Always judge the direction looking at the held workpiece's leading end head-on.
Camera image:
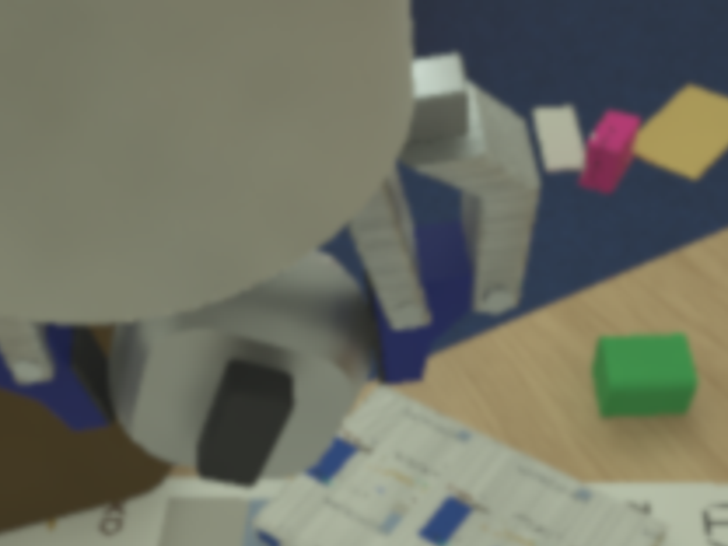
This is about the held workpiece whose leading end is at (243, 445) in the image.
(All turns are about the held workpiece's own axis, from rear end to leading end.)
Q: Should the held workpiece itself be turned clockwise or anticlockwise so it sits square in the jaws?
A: Anticlockwise
